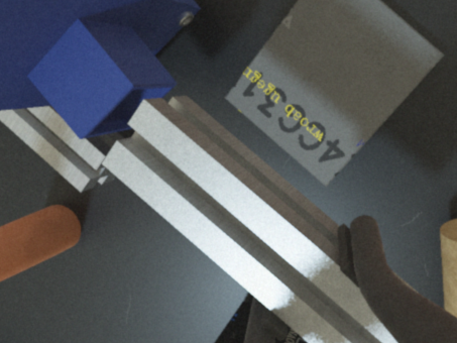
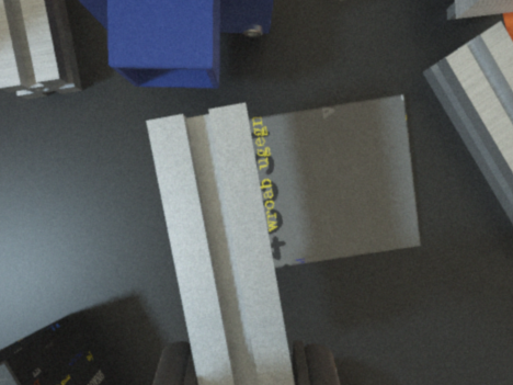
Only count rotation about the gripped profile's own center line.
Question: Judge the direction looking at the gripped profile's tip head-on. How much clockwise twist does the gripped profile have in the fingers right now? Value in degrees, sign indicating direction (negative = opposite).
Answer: 0
